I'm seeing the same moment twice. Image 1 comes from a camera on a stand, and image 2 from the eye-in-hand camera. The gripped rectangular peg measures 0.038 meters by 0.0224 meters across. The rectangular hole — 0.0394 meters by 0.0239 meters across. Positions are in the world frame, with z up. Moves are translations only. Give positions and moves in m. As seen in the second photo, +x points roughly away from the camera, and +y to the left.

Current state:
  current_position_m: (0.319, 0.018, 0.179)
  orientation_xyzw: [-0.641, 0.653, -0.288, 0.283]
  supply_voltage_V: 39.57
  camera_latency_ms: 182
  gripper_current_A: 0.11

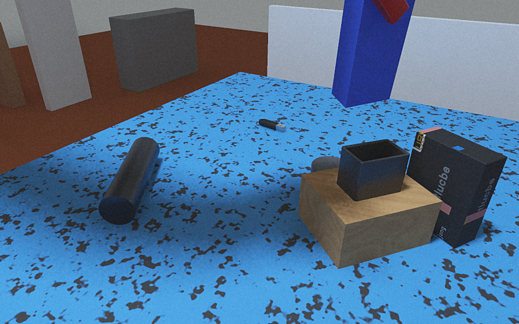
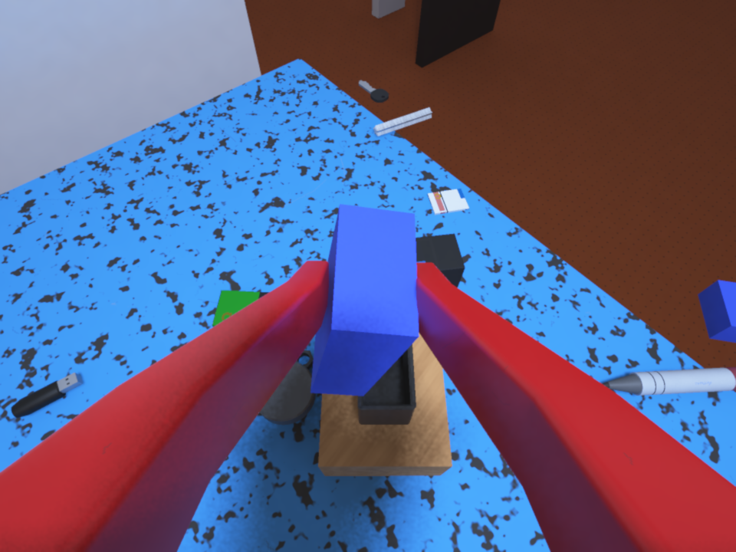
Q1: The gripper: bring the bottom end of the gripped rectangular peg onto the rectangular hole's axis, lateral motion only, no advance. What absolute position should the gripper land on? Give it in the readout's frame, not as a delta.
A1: (0.325, -0.004, 0.179)

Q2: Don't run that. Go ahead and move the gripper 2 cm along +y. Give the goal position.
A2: (0.319, 0.038, 0.179)

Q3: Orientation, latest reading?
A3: [-0.641, 0.653, -0.288, 0.283]
